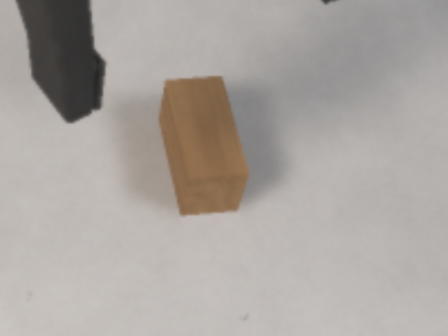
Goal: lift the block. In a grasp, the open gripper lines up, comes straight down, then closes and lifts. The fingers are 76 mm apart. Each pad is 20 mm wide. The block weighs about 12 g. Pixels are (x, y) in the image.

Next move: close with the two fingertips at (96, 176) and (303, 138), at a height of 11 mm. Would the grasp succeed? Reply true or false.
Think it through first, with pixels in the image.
Way in: clear.
The fingers overlap it by 12 mm from their tips.
Width at the pads: 22 mm
Once gripped, the pads press on it head-on.
Weight: about 12 g
Center of mass: (201, 145), 4 mm horizontally from the middle of where it's gripped
The pads can hold that.
Answer: true
